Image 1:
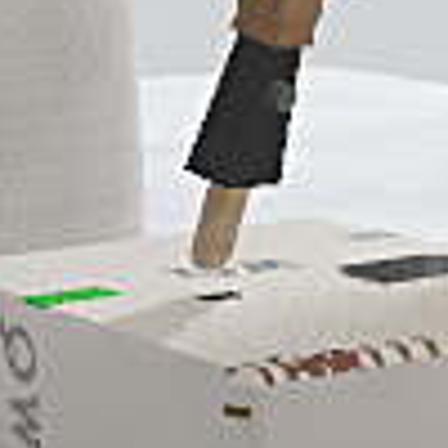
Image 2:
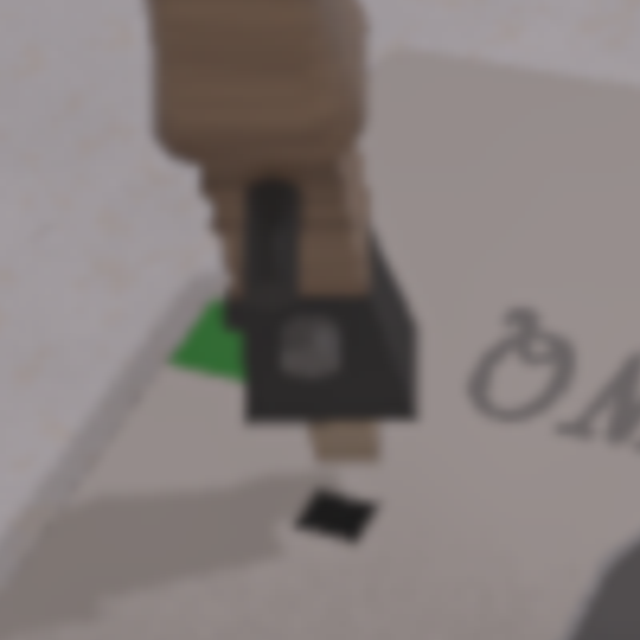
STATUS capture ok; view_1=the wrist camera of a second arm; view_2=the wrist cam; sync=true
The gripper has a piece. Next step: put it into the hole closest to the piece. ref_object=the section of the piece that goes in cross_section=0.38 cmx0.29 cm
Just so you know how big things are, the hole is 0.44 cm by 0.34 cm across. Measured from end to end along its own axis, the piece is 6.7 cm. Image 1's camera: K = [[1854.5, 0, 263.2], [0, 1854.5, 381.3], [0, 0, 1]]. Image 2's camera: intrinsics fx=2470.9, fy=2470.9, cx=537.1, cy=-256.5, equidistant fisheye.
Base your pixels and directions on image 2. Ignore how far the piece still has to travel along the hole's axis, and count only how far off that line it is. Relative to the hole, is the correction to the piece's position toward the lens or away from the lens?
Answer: Toward the lens
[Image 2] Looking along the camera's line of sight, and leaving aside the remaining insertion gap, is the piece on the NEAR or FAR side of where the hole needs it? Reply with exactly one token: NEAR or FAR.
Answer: FAR
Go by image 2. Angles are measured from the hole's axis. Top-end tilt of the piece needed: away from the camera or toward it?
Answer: The top end needs tilting 19° away from the camera.
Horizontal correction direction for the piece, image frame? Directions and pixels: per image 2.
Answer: left
